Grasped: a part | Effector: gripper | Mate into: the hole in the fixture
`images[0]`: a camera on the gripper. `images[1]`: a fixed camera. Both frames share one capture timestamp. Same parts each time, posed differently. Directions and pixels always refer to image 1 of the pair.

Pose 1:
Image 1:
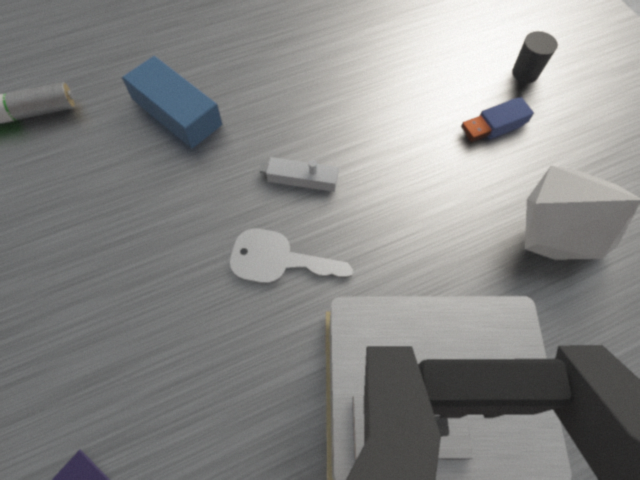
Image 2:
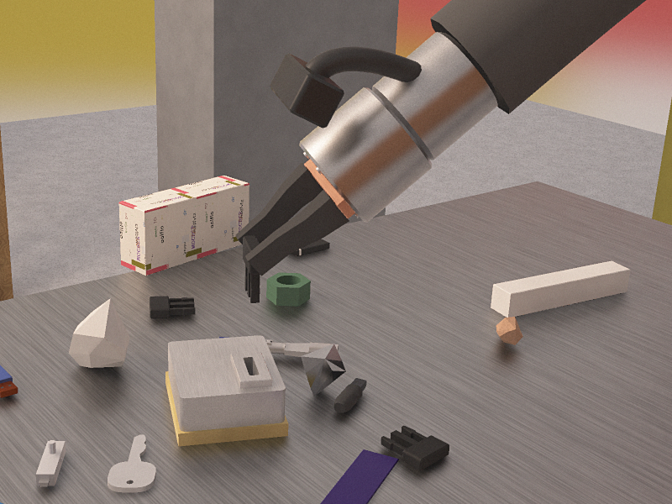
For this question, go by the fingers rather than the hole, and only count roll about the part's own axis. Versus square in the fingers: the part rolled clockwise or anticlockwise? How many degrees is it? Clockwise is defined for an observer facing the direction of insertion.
0°

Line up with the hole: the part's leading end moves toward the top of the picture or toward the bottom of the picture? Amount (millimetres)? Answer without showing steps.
0.0 mm

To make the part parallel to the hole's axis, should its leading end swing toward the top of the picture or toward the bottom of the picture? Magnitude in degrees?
0°
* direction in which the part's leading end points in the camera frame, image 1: [-0.01, 0.45, 0.89]

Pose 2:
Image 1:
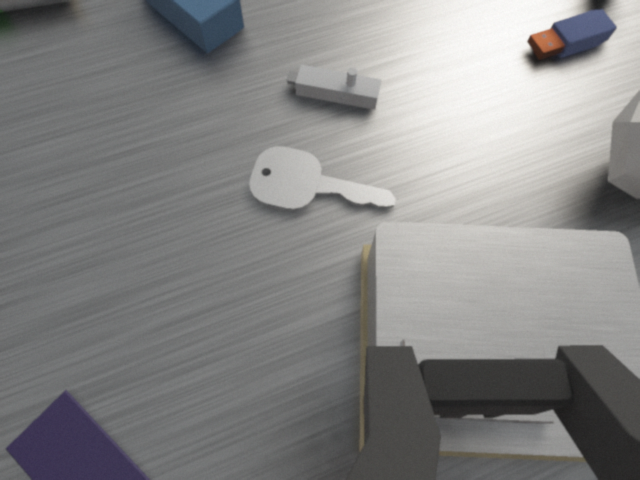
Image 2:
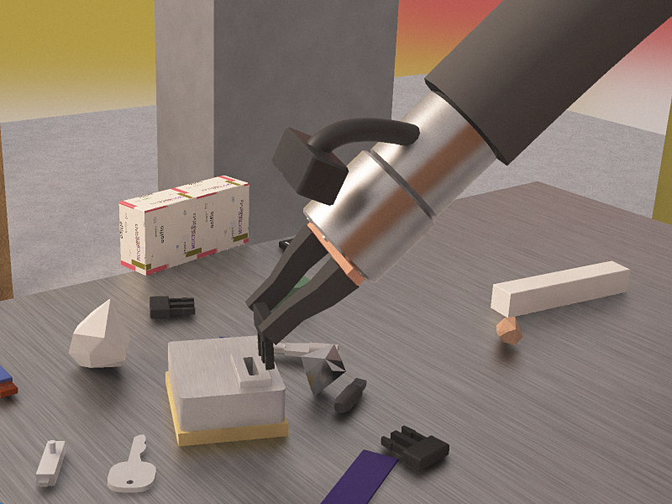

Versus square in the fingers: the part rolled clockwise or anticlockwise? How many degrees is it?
0°

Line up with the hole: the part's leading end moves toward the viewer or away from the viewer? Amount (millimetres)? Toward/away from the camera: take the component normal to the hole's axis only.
12.6 mm away
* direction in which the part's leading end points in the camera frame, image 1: [-0.01, 0.45, 0.89]

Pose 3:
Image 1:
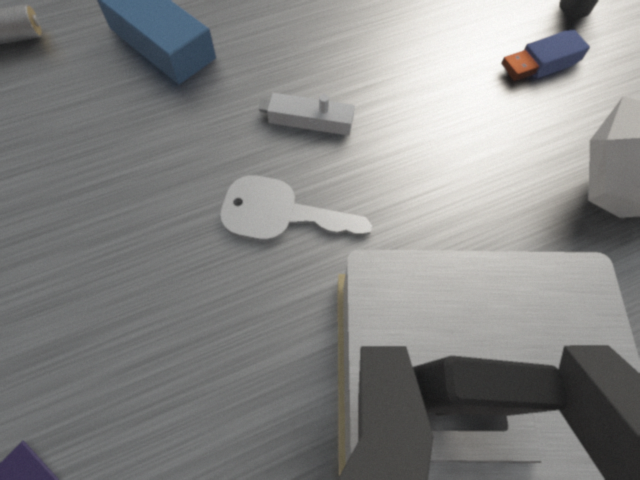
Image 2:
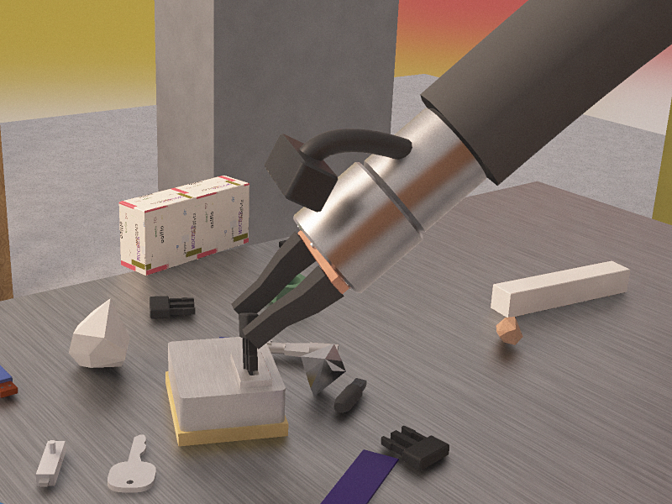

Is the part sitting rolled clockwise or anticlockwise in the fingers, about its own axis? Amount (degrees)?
0°

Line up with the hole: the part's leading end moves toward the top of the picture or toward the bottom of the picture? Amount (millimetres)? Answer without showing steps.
2.9 mm down

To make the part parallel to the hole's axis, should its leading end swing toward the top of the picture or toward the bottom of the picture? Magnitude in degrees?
1° down
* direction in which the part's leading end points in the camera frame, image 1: [-0.40, 0.39, 0.83]
